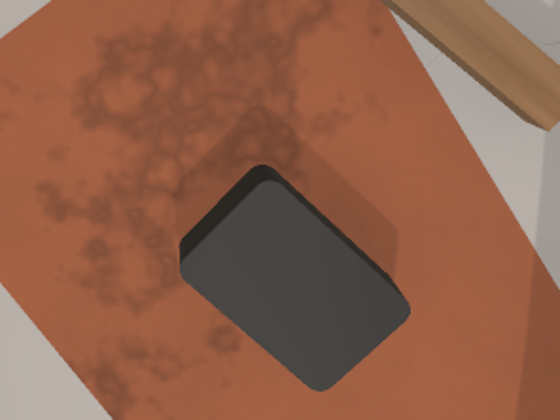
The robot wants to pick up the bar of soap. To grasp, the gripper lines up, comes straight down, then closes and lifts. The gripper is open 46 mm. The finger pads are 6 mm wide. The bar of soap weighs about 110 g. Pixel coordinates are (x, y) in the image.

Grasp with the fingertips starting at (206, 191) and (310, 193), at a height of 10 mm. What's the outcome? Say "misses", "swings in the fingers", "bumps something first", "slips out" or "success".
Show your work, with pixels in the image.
Way in: clear.
The fingers overlap it by 17 mm from their tips.
They meet a corner or a slope.
That's too steep for friction to hold.
Answer: slips out
